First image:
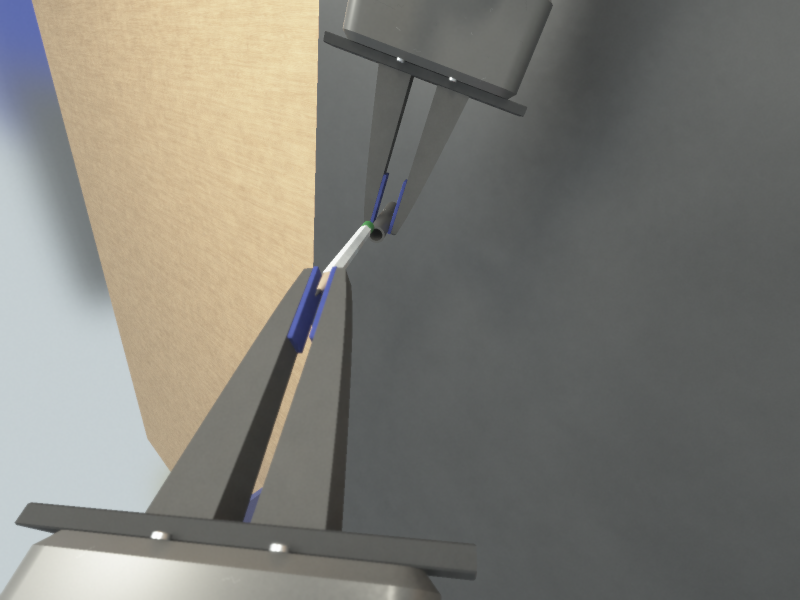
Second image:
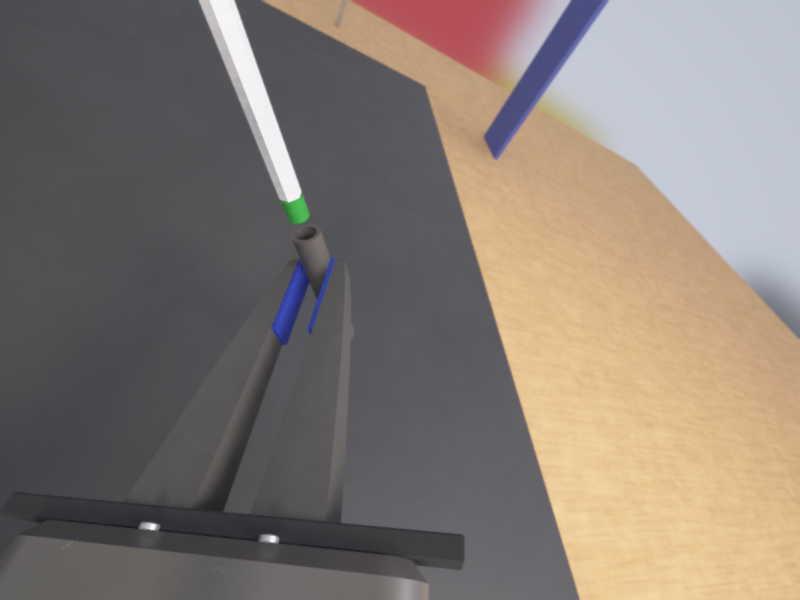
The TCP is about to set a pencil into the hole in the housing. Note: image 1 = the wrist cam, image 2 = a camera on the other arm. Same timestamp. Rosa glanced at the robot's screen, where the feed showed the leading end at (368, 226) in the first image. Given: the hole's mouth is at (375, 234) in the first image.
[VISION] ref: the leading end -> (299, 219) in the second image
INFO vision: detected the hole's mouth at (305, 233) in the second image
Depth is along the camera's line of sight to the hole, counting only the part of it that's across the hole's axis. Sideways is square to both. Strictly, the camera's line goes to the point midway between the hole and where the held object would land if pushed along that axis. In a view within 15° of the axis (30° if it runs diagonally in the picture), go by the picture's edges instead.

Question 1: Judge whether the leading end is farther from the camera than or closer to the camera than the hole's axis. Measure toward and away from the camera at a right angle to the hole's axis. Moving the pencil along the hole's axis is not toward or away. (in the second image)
Closer
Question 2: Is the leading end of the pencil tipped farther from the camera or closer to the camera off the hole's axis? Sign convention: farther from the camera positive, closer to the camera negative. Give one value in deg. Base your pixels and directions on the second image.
1
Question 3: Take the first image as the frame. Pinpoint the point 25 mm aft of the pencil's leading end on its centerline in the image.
(359, 238)
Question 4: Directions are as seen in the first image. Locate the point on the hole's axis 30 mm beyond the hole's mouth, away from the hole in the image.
(366, 249)
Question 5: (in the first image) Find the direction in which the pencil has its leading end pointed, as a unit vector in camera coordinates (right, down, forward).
[0.13, -0.47, 0.88]
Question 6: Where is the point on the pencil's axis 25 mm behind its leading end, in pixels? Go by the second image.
(275, 156)
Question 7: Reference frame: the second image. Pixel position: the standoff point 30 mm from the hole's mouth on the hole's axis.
(281, 167)
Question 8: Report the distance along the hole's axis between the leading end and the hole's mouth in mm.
14.0 mm
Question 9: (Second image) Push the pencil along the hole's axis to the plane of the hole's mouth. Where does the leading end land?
(310, 247)
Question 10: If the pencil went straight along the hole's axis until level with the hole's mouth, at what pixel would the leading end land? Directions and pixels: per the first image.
(373, 220)
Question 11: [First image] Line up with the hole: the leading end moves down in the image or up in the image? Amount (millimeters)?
10.6 mm down
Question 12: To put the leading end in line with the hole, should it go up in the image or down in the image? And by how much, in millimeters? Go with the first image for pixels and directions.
10.6 mm down
